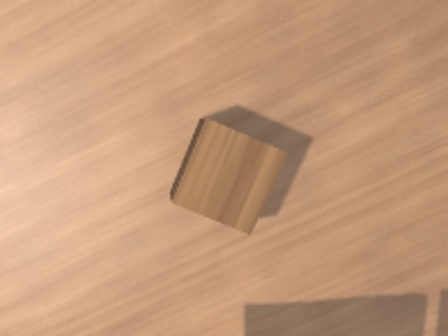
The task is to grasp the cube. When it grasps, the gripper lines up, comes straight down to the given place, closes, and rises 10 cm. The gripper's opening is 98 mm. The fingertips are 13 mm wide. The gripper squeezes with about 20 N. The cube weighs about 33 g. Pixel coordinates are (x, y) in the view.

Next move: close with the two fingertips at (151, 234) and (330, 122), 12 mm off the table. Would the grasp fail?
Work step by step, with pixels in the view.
Way in: clear.
The fingers overlap it by 27 mm from their tips.
Width at the pads: 48 mm
Once gripped, the pads press on it about 15° from head-on.
Weight: about 33 g
Center of mass: (224, 174), 8 mm horizontally from the middle of where it's gripped
The pads can hold that.
Answer: No.
